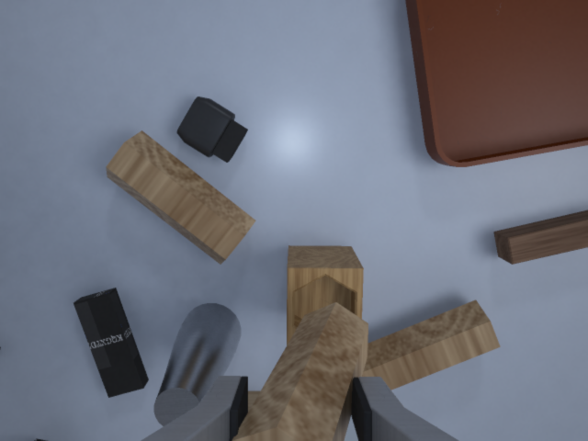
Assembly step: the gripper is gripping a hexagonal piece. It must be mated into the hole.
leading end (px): (335, 335)
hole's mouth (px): (324, 309)
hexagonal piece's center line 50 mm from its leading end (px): (303, 412)
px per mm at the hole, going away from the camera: 2.0
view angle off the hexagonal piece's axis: 33 deg
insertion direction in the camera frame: [0.00, -0.16, 0.99]
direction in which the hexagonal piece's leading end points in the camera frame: [0.29, -0.29, 0.91]
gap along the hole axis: 27.0 mm
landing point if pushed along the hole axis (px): (331, 313)
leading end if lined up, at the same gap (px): (328, 331)
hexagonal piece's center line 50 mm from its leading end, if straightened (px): (348, 396)

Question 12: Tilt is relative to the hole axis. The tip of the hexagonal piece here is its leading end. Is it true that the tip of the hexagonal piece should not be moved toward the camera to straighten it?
Yes

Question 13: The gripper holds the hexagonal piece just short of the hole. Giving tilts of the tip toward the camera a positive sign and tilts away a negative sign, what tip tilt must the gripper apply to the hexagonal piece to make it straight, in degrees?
-5°

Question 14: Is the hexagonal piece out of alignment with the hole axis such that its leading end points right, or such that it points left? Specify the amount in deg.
right, 18 deg

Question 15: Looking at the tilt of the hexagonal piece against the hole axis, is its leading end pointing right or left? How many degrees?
right, 18 deg

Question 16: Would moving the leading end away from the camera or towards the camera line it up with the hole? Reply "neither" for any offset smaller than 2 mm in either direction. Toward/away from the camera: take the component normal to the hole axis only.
towards
